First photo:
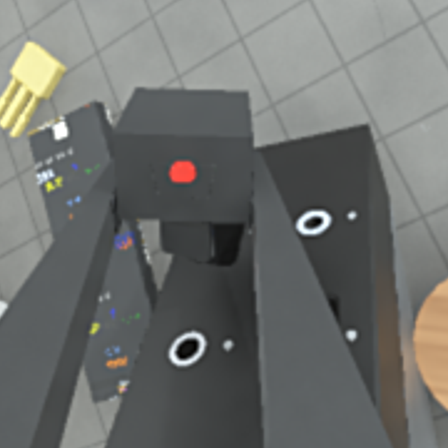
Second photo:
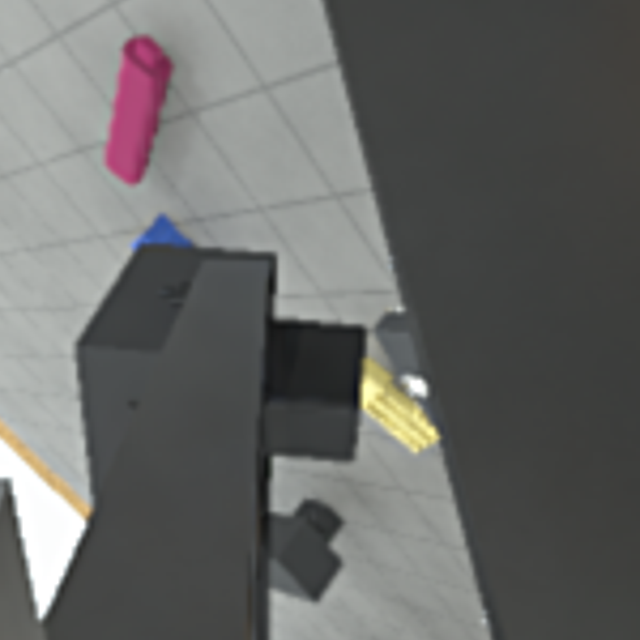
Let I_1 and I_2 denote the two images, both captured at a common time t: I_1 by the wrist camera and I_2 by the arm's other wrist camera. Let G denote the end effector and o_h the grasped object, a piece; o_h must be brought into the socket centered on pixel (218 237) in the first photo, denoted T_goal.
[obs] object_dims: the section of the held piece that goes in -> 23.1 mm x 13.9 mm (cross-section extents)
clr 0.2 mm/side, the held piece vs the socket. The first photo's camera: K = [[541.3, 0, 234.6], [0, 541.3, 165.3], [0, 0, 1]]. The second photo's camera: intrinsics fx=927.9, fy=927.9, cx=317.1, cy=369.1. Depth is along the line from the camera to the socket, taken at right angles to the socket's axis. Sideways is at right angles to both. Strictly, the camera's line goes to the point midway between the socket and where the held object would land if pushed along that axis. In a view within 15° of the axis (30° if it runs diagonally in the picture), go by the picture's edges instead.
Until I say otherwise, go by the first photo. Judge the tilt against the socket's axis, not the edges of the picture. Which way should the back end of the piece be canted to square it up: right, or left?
It should be canted left.
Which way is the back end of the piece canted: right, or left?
It's canted right.
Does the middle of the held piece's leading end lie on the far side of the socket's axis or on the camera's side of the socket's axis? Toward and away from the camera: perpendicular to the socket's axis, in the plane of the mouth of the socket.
Camera's side
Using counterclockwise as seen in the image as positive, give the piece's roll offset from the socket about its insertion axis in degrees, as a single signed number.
13
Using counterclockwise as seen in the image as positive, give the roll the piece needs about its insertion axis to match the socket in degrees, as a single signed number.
-13
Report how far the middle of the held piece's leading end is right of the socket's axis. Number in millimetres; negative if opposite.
-7.5
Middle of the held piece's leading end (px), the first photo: (188, 237)
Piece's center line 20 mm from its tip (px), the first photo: (188, 171)
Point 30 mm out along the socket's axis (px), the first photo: (177, 159)
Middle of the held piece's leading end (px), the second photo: (361, 400)
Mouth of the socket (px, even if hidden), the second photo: (429, 311)
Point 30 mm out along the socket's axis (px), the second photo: (250, 371)
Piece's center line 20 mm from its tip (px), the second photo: (227, 388)
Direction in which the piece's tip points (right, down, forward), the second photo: [0.99, 0.09, -0.06]
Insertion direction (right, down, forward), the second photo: [0.94, -0.31, -0.16]
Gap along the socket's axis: 13.3 mm
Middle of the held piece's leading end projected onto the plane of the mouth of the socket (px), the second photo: (447, 372)
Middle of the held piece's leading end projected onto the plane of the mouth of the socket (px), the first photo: (207, 271)
